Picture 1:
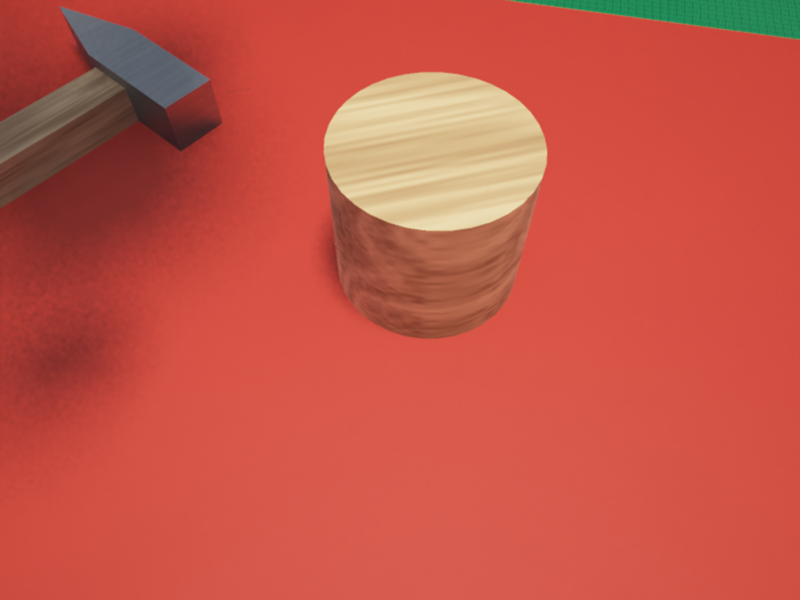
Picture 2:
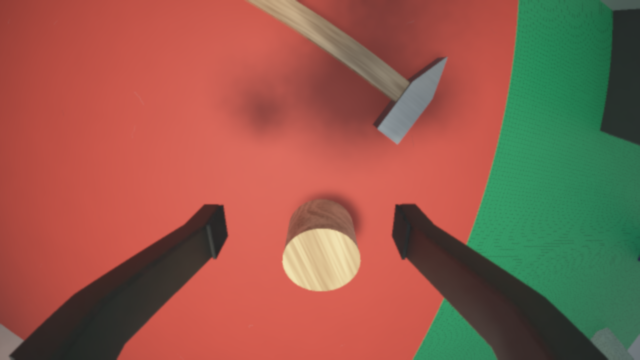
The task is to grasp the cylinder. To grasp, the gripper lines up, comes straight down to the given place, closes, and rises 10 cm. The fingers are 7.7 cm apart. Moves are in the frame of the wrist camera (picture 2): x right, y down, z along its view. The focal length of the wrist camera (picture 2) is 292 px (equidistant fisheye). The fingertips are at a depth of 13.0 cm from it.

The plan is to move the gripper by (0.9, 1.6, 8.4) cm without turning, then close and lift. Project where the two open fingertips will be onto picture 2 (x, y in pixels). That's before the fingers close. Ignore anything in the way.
(273, 226) and (376, 225)

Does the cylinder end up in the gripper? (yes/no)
no
